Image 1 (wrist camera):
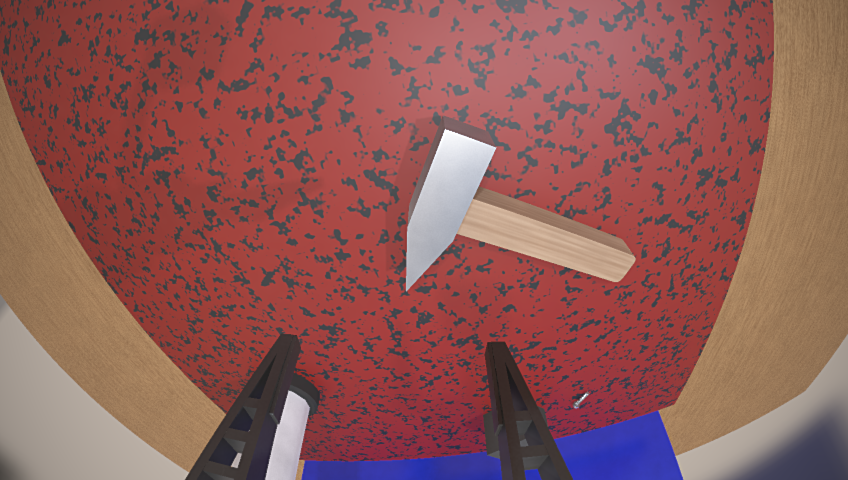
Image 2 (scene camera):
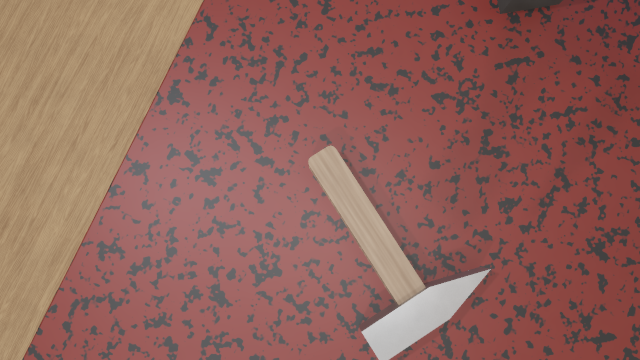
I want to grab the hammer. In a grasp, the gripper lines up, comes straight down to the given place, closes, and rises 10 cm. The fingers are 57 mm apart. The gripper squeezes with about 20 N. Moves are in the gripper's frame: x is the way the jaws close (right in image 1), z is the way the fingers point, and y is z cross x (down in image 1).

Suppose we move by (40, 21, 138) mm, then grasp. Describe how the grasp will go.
A finger hits the hammer on the way in.
